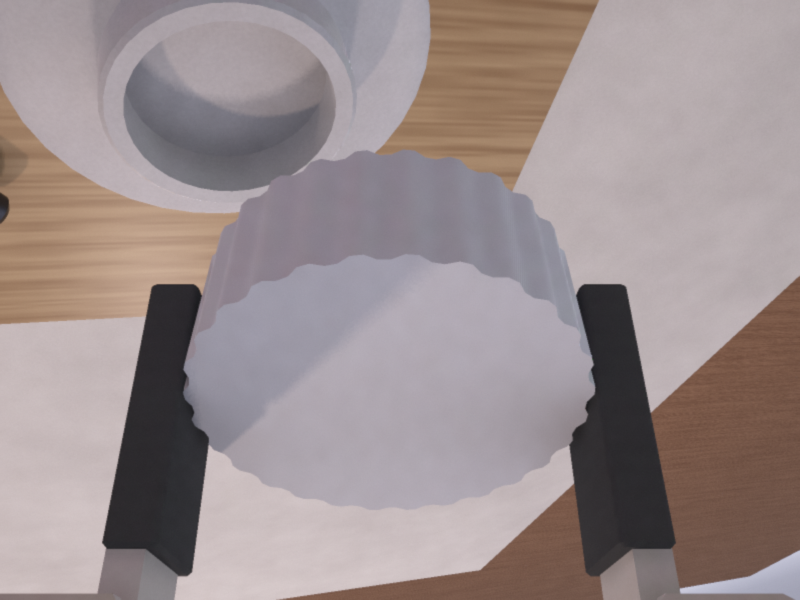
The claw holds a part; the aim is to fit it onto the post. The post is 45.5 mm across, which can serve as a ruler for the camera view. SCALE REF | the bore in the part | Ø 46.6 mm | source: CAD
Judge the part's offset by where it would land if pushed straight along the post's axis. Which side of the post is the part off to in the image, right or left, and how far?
Right, 18.2 mm

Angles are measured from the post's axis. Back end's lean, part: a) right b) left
b

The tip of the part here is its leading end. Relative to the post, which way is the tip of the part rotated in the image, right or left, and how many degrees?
Right, 12 degrees

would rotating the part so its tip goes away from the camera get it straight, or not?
no

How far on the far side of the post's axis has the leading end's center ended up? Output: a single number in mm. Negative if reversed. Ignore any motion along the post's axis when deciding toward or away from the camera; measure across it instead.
1.6

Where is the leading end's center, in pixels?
[389, 301]

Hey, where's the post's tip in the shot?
[233, 115]

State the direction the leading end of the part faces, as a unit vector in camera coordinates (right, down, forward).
[0.00, -0.71, 0.70]

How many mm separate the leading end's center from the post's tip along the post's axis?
46.0 mm

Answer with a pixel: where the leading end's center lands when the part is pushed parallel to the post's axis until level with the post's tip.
[333, 103]

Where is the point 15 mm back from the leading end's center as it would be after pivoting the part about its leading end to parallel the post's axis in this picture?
[413, 388]

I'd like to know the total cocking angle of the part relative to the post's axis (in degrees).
16°
